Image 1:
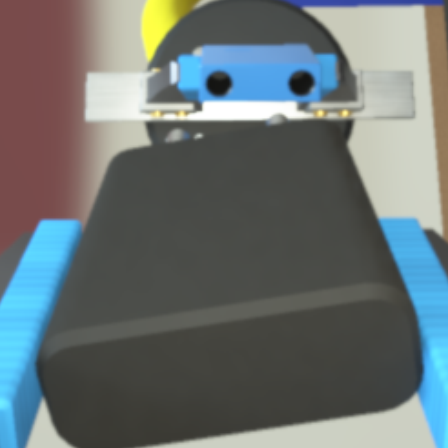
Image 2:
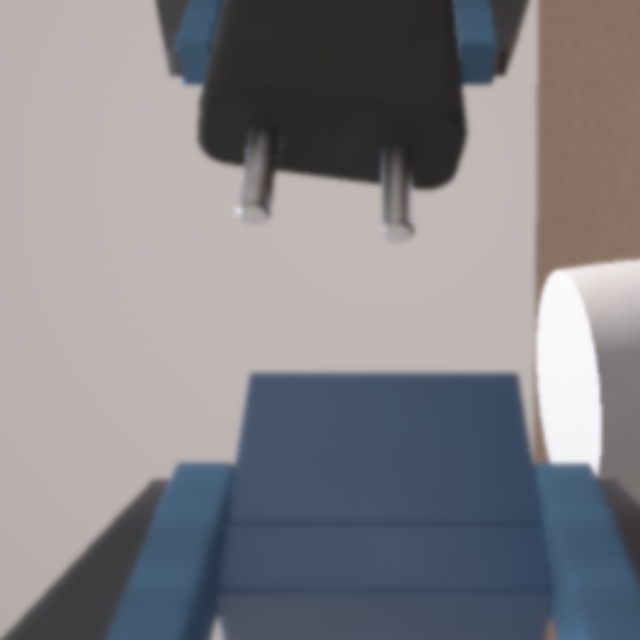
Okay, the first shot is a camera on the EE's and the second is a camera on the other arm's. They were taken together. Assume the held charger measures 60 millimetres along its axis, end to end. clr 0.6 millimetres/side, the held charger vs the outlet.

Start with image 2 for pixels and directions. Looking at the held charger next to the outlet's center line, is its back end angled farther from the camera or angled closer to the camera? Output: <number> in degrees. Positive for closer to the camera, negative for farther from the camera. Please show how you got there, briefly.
Tip at (326, 224)
50 mm back along its center line: (340, 21)
If it were straight, that would be at (341, 50)
The difference has a component of 29.4 px closer to the camera
At about 5.25 px/mm, that's 29.4 / 5.25 = 5.6 mm
Its back end leans asin(5.6 / 50) = 6° that way, so its tip points farther from the camera
Answer: +6
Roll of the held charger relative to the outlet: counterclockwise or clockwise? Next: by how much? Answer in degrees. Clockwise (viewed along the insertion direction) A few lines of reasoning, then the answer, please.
Across its tip, its midline runs from (237, 213) to (413, 236)
Matched to the outlet, that would run from (237, 224) to (415, 224)
So it's rolled about 10° counterclockwise
Answer: counterclockwise, 10°
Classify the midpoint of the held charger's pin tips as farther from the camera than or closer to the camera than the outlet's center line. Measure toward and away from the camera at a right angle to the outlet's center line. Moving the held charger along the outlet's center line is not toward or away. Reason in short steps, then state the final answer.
Image 2: tip at (326, 224), outlet at (383, 399)
Image 1: tip at (228, 130), outlet at (260, 83)
Let g be the gap along the axis, d the offset away from image 2's camera, and s the offset to the right in image 2
s ≈ -7.6 mm
In image 2 it looks 22.1 mm out along the axis: 0.75 g - 0.66 d - 0.03 s = 22.1
In image 1 it looks 7.3 mm out along the axis: 0.24 g - 0.96 d + 0.15 s = 7.3
Solving: g = 27.5 mm, d = -1.9 mm
Answer: closer
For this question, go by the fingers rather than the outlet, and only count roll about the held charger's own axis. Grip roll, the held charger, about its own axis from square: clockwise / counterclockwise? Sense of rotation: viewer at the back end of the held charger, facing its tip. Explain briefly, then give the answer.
Across its tip, its midline runs from (237, 213) to (413, 236)
Square in the fingers, that would run from (237, 224) to (415, 224)
So it's rolled about 10° counterclockwise
Answer: counterclockwise
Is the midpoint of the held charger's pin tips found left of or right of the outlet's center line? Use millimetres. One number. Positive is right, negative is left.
-7.6
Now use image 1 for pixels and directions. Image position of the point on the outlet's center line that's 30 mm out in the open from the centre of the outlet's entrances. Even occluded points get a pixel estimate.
(268, 122)
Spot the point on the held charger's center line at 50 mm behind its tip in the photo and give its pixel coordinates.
(229, 311)
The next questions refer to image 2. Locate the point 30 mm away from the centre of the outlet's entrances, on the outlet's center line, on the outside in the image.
(383, 227)
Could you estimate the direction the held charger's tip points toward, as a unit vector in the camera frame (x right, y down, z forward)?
[0.00, 0.66, -0.75]
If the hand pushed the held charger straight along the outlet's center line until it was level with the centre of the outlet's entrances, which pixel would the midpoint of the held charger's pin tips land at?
(312, 384)
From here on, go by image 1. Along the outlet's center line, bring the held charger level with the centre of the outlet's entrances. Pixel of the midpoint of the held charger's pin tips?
(227, 93)
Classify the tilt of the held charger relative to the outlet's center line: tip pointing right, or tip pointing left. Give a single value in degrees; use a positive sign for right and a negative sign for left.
0
